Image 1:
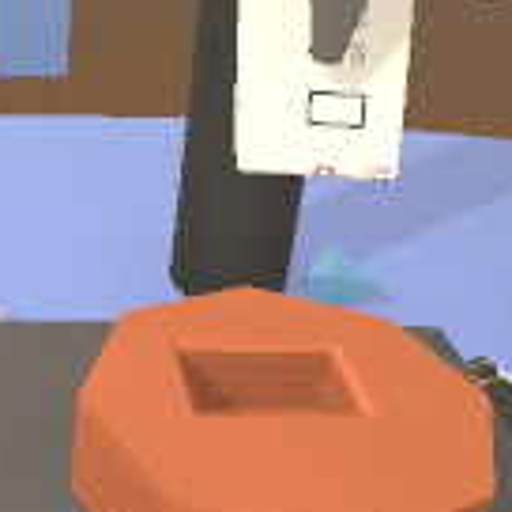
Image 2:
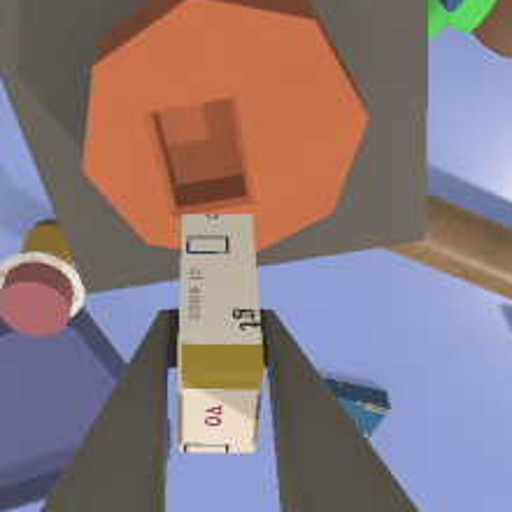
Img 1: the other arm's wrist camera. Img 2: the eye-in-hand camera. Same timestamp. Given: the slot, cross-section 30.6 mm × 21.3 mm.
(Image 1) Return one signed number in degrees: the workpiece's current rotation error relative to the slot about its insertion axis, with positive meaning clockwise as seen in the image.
12
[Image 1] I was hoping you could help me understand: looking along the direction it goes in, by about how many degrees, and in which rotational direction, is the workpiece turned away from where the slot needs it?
12° clockwise
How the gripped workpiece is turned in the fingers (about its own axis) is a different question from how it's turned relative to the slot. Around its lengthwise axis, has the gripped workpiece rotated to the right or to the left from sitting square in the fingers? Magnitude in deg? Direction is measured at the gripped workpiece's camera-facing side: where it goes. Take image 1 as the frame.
0 degrees
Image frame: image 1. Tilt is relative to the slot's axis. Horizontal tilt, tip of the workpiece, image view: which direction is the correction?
Left
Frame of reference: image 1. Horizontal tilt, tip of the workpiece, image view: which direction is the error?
Right
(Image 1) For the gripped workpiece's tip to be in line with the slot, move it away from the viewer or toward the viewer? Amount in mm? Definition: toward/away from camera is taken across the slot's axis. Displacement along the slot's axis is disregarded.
Away, 3.2 mm
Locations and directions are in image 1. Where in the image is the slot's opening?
(272, 375)
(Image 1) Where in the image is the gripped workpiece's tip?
(312, 160)
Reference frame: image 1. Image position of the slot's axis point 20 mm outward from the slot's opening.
(290, 278)
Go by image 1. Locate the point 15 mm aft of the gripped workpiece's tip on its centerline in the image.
(318, 70)
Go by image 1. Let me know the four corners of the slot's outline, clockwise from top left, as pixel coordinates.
(180, 343), (332, 345), (367, 410), (202, 410)
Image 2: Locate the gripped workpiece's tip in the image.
(215, 254)
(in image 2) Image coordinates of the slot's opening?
(201, 159)
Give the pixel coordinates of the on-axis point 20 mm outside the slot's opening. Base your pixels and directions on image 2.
(201, 198)
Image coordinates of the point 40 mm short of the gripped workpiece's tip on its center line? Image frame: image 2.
(218, 389)
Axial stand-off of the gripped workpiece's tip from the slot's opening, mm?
43.2 mm
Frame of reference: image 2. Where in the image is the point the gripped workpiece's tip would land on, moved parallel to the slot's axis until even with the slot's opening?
(212, 160)
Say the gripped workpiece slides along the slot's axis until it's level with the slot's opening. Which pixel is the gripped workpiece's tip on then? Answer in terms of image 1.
(270, 385)
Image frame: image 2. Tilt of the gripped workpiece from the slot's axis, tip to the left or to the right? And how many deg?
0 degrees
